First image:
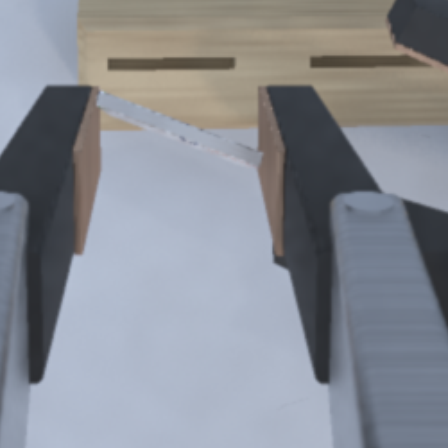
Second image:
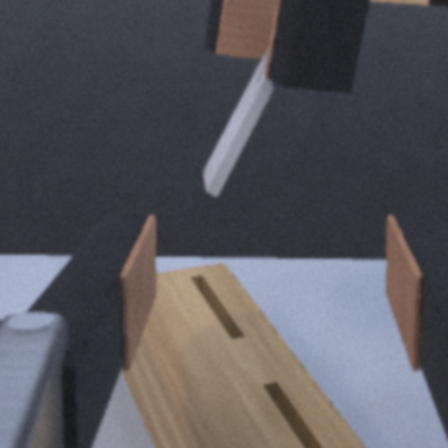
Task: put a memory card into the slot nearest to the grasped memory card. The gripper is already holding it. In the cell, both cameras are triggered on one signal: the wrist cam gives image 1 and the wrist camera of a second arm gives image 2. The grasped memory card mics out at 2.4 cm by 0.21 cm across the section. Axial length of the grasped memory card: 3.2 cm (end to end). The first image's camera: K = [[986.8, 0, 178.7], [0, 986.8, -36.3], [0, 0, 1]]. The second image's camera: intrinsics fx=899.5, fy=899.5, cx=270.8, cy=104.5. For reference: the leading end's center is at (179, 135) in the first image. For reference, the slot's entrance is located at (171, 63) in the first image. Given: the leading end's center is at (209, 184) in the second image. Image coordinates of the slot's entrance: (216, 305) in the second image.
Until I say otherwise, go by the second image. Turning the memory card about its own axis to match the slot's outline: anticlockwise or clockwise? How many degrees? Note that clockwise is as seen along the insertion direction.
anticlockwise, 20.8 degrees
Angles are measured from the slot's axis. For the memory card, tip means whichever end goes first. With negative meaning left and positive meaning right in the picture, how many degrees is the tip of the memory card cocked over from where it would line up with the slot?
-26.1°
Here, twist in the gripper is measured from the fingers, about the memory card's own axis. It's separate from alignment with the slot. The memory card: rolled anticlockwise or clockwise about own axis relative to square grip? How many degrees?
clockwise, 20.8 degrees
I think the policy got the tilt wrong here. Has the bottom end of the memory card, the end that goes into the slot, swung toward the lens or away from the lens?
toward
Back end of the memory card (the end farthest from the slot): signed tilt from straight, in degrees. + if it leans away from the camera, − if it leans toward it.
15.0°
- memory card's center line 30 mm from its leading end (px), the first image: (178, 129)
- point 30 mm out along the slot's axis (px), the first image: (183, 139)
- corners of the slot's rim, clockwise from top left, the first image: (107, 58), (235, 56), (235, 69), (107, 70)
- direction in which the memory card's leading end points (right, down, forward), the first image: [0.00, 0.20, 0.98]
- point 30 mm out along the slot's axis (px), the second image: (219, 159)
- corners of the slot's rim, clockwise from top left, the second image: (190, 277), (202, 275), (245, 336), (231, 339)
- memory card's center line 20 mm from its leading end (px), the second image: (259, 87)
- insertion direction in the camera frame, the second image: [-0.04, 0.95, 0.30]
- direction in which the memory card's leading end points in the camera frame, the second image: [-0.46, 0.89, 0.01]
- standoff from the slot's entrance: 25.1 mm
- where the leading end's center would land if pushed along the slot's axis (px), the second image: (206, 305)
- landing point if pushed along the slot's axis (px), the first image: (169, 72)
